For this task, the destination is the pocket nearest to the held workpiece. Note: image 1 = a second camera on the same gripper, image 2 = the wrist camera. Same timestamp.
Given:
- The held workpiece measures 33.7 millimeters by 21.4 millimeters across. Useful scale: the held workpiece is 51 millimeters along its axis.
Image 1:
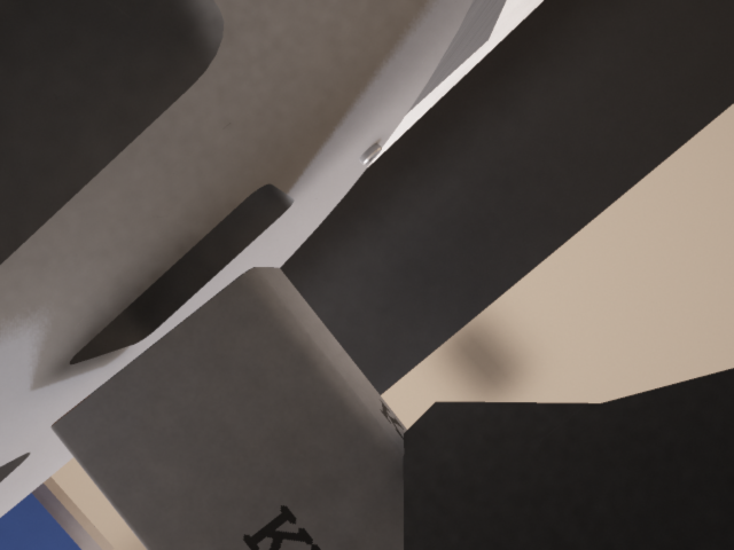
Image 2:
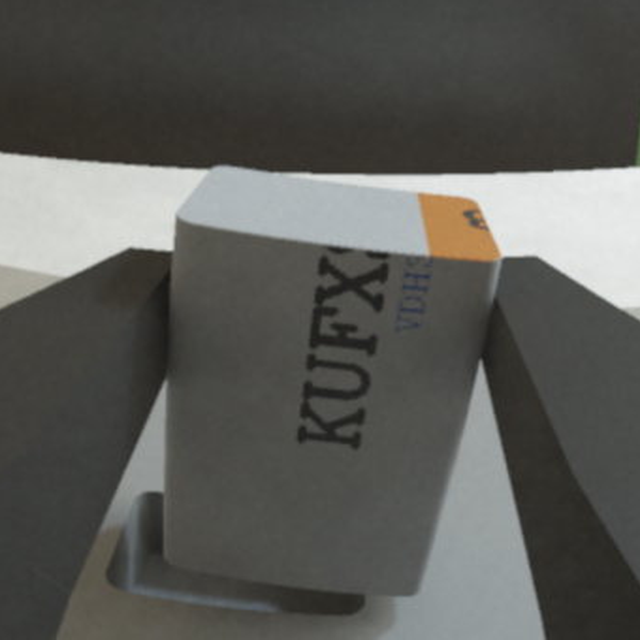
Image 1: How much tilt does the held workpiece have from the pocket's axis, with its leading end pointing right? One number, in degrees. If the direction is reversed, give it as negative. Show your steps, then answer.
Leading end at [177, 338]
30 mm back along its center line: [305, 500]
If it were straight, that would be at [315, 492]
The difference has a component of 12.4 px left
At about 7.31 px/mm, that's 12.4 / 7.31 = 1.7 mm
Its back end leans asin(1.7 / 30) = 3° that way, so its leading end points right
=> 3

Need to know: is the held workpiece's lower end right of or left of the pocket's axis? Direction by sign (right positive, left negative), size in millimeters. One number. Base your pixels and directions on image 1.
-7.8

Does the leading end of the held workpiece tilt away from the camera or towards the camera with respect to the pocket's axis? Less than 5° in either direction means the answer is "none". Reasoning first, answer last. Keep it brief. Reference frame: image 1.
If it were straight, the held workpiece would be seen about 82° from end-on
It's seen about 83° from end-on
Its back end leans 83 - 82 = 1° away from the camera, so its leading end points towards the camera
=> none

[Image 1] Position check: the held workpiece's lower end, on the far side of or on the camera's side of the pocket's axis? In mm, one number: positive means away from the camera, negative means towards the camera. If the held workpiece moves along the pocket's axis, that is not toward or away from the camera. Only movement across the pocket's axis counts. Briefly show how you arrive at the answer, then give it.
Image 1: leading end at [177, 338], pocket at [194, 273]
Image 2: leading end at [298, 534], pocket at [240, 551]
Let g be the gap along the axis, d the offset away from image 1's camera, and s the offset to the right in image 1
s ≈ -7.8 mm
In image 1 it looks 5.7 mm out along the axis: 0.98 g + 0.21 d + 0.01 s = 5.7
In image 2 it looks 2.7 mm out along the axis: 0.68 g + 0.65 d + 0.32 s = 2.7
Solving: g = 5.4 mm, d = 2.4 mm
=> 2.4

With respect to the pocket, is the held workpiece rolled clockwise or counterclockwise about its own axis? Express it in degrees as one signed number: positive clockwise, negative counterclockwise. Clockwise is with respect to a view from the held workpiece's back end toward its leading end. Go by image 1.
2

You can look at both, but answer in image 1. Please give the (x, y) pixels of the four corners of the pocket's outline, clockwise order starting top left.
[59, 368], [265, 180], [297, 201], [143, 341]

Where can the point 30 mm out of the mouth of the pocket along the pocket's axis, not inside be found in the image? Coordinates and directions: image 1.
[332, 428]

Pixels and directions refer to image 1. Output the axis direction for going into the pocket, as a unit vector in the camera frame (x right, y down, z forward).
[-0.67, -0.75, 0.01]

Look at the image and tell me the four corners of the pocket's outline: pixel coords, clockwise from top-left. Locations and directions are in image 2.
[138, 488], [362, 510], [366, 616], [99, 586]

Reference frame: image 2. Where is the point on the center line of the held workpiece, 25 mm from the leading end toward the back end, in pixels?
[316, 400]

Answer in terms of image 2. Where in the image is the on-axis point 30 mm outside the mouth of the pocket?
[238, 394]

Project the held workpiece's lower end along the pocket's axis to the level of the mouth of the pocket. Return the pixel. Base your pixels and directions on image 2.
[297, 558]

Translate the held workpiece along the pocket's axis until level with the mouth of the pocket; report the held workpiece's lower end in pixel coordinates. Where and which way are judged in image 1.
[153, 310]

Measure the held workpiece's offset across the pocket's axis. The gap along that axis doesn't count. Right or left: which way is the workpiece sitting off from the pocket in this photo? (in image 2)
right

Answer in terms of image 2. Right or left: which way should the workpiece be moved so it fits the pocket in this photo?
left
